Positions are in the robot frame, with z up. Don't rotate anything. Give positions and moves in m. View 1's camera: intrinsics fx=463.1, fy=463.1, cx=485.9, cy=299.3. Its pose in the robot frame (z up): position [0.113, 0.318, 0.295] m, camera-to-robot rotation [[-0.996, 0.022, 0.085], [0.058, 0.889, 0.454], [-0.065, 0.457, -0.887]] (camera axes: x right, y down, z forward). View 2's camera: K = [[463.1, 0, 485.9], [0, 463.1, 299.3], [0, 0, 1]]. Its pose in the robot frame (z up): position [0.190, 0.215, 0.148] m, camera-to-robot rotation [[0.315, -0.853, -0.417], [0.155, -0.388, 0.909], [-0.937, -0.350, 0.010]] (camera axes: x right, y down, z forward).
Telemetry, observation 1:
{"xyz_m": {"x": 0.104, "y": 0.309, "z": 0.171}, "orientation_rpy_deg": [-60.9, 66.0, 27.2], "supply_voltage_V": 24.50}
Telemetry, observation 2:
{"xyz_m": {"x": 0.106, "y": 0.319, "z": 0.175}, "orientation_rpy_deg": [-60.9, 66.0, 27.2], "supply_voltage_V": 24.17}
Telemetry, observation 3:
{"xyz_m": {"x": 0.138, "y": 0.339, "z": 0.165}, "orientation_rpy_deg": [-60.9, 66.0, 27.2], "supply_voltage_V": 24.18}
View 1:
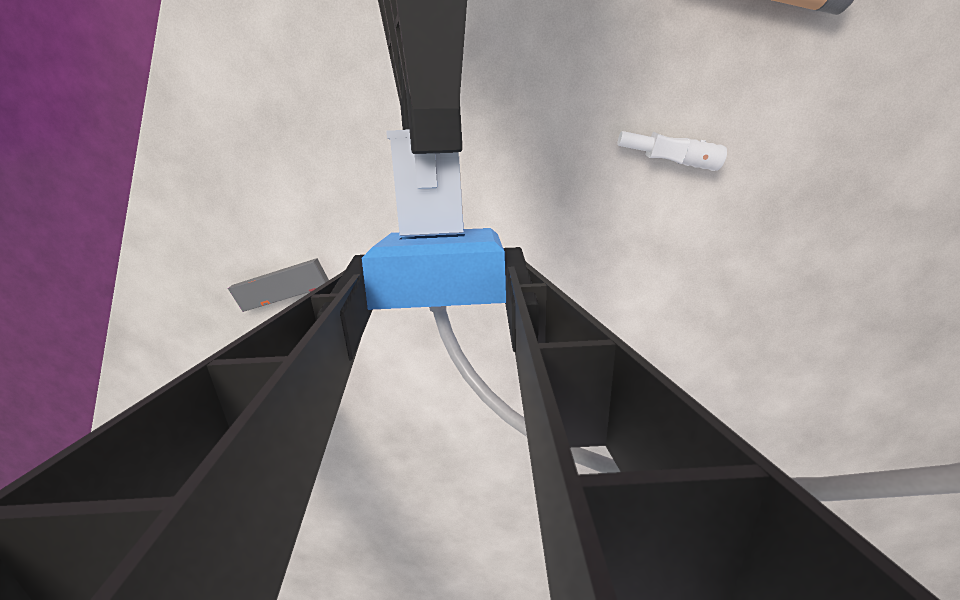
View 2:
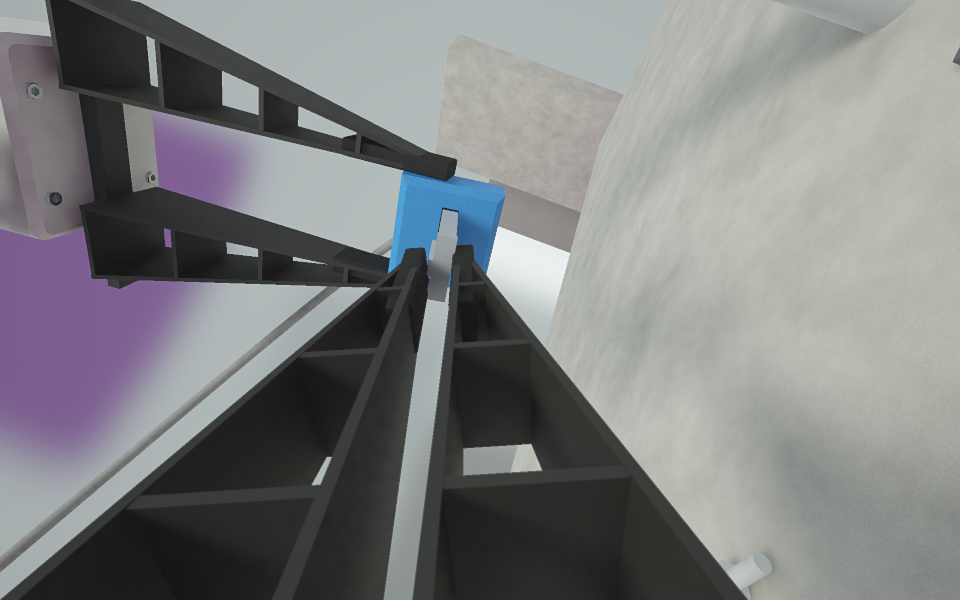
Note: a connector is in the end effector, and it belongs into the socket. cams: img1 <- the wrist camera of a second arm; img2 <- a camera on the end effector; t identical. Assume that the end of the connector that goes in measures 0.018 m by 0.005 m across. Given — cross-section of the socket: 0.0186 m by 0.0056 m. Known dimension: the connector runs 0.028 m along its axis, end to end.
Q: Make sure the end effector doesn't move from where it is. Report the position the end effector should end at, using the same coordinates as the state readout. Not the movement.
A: {"x": 0.138, "y": 0.339, "z": 0.165}
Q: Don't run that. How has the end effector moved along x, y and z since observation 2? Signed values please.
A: {"x": 0.032, "y": 0.020, "z": -0.010}
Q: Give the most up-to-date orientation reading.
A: [-60.9, 66.0, 27.2]
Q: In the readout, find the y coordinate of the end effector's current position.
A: 0.339
